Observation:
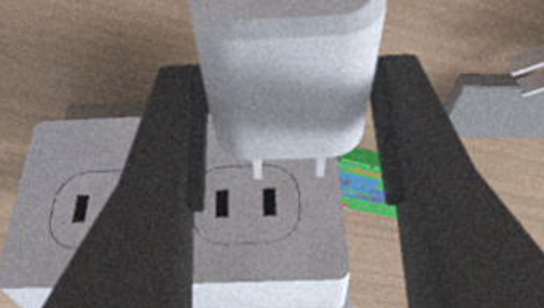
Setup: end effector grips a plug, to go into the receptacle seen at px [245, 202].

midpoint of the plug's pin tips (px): [288, 164]
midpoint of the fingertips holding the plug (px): [286, 65]
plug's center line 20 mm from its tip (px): [287, 113]
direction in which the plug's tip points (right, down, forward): [0.08, 0.57, 0.82]
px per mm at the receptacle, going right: 3.7
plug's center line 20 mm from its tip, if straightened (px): [286, 108]
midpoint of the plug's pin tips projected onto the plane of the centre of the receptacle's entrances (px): [290, 234]
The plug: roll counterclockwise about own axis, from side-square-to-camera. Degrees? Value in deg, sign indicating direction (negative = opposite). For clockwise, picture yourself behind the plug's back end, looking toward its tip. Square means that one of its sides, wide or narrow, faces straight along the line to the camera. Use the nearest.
+1.9
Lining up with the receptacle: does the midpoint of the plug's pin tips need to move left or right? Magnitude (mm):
11 mm left
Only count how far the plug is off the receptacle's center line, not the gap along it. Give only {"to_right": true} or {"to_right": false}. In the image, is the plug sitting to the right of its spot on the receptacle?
{"to_right": true}
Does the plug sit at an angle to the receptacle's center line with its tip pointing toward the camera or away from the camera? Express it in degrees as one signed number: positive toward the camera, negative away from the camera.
-2.9
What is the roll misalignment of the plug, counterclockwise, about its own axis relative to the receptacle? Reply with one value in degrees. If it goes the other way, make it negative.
0.0
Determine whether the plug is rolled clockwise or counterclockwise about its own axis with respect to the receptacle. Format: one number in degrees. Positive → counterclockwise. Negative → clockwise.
0.0
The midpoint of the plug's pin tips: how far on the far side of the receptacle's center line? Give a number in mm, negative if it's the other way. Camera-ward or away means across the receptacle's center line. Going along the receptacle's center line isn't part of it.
-10
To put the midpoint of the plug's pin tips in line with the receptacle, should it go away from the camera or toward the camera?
away
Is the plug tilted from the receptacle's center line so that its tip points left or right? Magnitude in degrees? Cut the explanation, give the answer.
0.1° left
